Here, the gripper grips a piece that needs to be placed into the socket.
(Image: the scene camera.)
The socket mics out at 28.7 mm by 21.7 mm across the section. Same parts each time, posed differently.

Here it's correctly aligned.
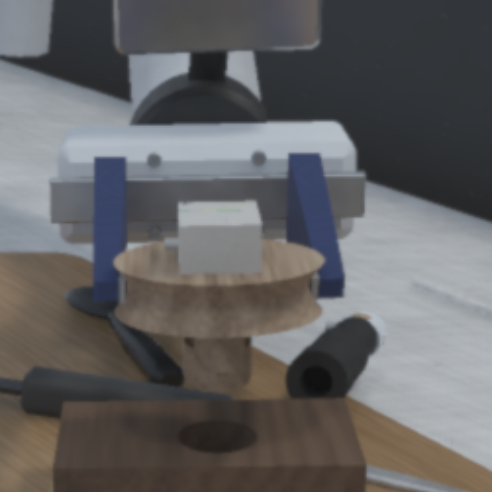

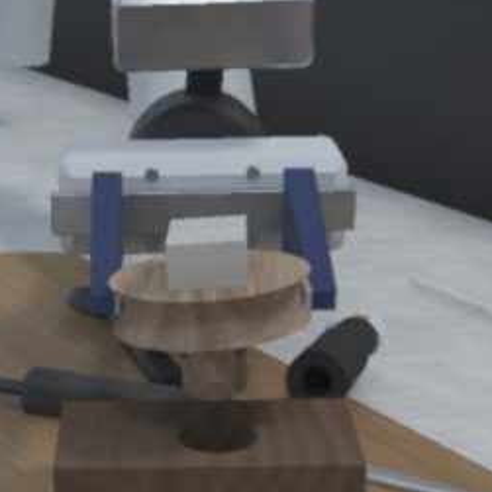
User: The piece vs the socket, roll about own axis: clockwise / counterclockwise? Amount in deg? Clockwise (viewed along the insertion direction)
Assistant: clockwise, 3 degrees
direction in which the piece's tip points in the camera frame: [0.09, 0.91, 0.41]

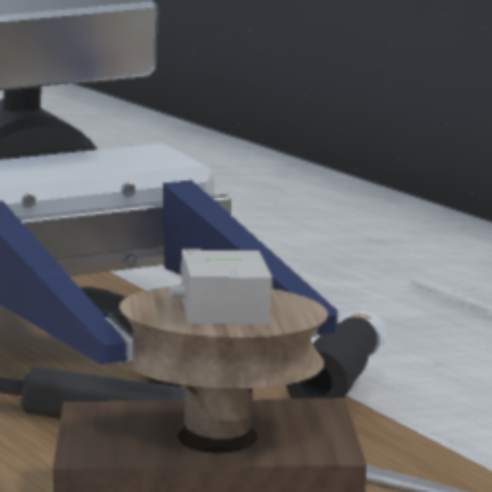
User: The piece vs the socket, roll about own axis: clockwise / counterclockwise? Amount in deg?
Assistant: counterclockwise, 3 degrees
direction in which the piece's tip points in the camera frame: [-0.02, 0.91, 0.40]

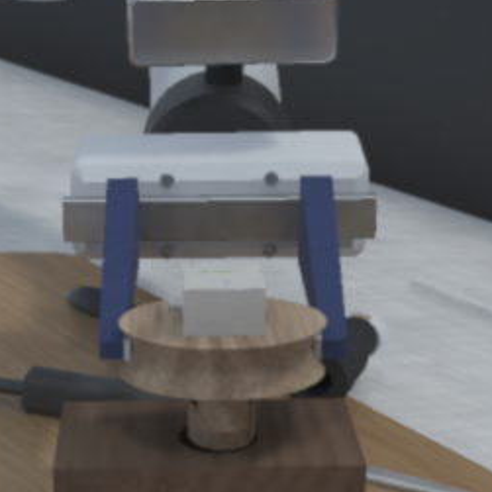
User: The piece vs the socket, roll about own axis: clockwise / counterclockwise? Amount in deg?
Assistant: 0 degrees
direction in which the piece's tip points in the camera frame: [0.03, 0.91, 0.40]

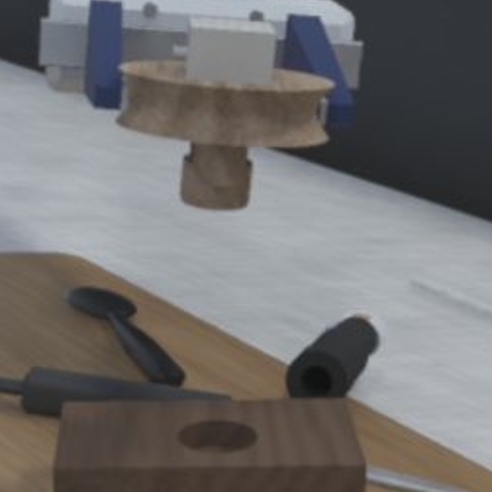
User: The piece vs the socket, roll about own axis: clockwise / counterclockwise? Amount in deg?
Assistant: 0 degrees
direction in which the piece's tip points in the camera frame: [-0.07, 0.92, 0.40]

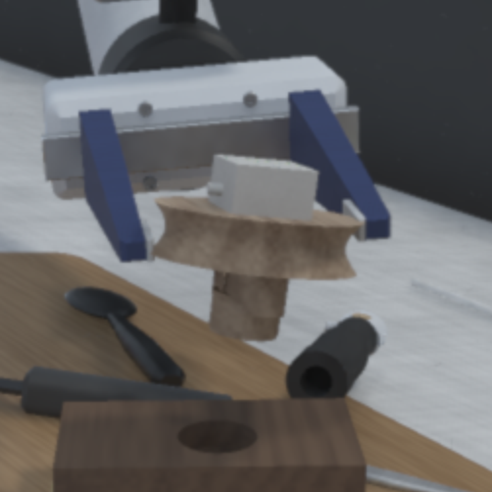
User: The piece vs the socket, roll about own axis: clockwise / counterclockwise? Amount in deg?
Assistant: counterclockwise, 9 degrees
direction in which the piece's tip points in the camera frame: [-0.10, 0.95, 0.31]

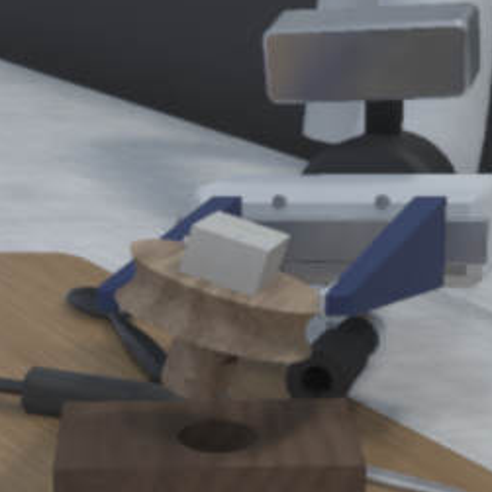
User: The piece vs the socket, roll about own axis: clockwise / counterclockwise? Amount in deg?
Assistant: clockwise, 15 degrees
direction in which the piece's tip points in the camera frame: [-0.26, 0.88, 0.40]

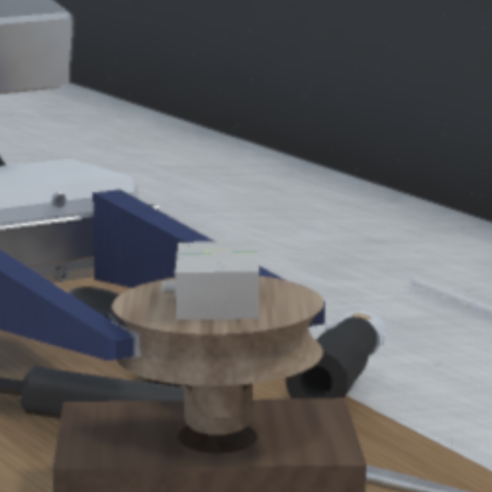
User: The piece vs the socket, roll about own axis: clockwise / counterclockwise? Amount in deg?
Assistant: clockwise, 2 degrees
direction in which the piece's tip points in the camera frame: [0.04, 0.90, 0.43]
